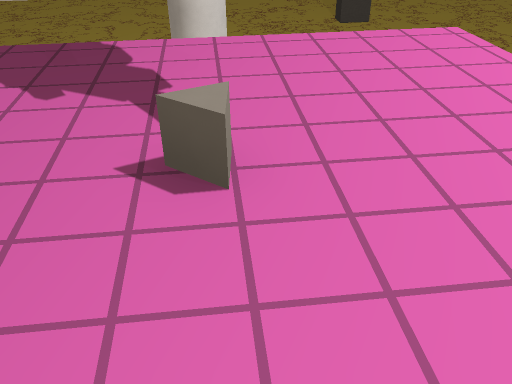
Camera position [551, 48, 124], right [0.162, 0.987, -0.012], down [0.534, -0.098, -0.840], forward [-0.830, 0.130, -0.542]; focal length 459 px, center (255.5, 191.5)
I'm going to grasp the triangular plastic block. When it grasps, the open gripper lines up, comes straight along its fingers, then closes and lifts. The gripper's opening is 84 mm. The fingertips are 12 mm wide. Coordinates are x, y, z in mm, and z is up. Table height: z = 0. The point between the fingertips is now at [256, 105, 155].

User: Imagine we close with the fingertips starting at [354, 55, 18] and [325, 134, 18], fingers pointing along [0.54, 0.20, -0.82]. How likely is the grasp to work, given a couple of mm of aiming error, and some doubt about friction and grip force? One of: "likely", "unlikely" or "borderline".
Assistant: unlikely
